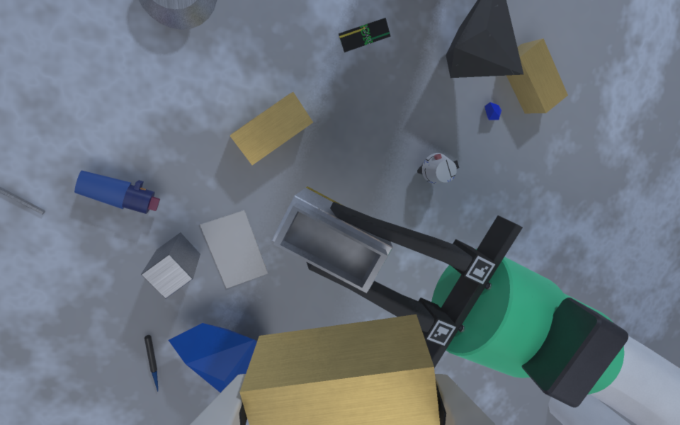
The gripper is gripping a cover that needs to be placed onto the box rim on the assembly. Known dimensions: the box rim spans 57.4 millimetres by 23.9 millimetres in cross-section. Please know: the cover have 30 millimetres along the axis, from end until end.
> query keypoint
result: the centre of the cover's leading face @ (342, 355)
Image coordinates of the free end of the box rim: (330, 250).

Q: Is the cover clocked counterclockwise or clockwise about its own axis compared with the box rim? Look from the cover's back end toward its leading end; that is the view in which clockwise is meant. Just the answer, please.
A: Counterclockwise
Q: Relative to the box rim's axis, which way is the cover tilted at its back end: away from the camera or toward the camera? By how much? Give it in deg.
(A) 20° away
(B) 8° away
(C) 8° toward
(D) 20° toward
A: B
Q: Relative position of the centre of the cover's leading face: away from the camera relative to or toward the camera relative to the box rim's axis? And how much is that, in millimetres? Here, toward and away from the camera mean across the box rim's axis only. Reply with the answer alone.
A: Away, 28 mm
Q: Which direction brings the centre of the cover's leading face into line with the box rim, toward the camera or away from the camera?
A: Toward
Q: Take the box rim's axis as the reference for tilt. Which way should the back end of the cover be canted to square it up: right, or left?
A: It should be canted left.
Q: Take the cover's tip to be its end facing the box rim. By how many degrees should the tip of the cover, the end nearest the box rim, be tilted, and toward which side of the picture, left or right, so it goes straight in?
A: 3° to the right
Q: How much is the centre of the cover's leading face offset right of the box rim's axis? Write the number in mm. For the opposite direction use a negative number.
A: +12
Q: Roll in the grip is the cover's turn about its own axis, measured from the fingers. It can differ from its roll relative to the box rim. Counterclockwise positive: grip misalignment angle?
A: +9°
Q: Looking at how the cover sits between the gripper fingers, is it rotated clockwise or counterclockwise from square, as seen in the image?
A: Counterclockwise
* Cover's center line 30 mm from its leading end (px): (342, 415)
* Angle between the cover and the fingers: 0°
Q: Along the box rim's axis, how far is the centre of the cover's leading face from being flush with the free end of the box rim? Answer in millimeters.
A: Can't tell exactly from nearly end-on: about 41 to 63 mm. A side view would help.
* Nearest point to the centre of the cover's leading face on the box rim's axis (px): (321, 284)
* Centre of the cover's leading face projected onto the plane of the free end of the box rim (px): (346, 302)
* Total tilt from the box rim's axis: 9°
